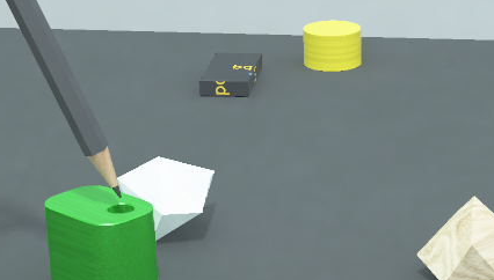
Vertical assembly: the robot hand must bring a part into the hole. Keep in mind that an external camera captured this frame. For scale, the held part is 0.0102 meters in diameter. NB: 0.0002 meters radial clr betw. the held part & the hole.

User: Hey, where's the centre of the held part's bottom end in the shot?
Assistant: (120, 197)
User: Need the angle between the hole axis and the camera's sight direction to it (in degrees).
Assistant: 69
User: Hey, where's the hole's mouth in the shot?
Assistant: (120, 208)
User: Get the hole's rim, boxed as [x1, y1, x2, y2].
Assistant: [107, 203, 134, 213]
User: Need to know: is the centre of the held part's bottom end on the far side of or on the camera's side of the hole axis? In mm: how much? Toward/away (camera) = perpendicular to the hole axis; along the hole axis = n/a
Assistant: 0.9 mm to the camera's side
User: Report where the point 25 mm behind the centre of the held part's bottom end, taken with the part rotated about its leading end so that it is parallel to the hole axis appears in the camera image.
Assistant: (116, 136)
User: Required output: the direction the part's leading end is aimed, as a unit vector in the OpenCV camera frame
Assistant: [0.37, 0.85, 0.37]
